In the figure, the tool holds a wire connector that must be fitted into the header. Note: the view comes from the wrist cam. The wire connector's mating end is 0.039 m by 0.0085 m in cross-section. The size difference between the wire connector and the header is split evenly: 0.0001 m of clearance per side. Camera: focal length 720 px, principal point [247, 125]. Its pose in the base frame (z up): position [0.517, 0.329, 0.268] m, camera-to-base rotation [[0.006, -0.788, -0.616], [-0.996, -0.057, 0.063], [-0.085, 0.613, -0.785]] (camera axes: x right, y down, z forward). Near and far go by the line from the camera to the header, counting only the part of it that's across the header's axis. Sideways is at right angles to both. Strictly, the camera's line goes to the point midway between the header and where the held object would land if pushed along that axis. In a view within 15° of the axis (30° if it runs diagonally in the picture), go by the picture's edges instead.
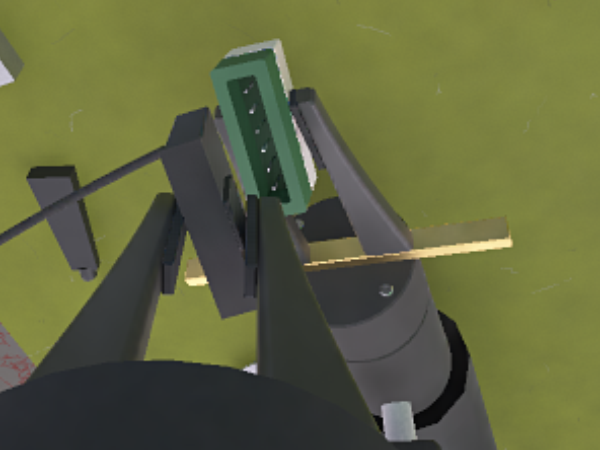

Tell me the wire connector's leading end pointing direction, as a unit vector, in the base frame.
[-0.35, 0.07, -0.93]
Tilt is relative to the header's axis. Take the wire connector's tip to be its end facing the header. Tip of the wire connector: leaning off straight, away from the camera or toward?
Away
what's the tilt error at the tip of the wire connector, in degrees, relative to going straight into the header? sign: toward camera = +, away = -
-8.6°
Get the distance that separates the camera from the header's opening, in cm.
20.3 cm
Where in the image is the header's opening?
[259, 143]
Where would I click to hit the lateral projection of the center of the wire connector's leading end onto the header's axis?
[233, 189]
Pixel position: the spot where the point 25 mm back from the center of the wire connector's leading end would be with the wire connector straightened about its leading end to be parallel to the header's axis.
[187, 233]
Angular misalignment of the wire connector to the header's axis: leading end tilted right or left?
Left
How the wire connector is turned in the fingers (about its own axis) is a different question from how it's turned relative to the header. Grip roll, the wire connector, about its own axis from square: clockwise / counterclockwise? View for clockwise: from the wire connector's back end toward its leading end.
Counterclockwise
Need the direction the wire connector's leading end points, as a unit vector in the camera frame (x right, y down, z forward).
[0.01, -0.30, 0.95]
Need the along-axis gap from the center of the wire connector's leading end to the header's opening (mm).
30.3 mm
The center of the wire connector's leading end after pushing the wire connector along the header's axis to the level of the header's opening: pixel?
[245, 138]
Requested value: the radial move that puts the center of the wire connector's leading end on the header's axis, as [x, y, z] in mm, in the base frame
[-0.7, -4.0, 0.8]
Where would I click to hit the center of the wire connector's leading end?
[217, 183]
